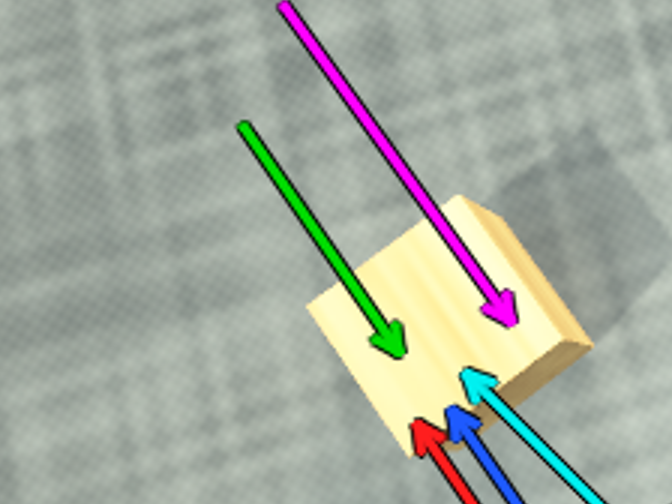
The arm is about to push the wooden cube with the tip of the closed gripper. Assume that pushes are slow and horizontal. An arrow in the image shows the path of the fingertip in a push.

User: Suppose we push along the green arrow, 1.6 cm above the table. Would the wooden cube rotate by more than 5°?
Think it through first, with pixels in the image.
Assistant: The push goes from (243, 126) to (399, 352).
In the image, it goes mostly down.
The center of mass is at (459, 327). Projected to the push's height, it's at (450, 325).
The push's line passes left of the center of mass.
Pushing down, left of the center of mass, turns it counterclockwise.
Answer: Yes
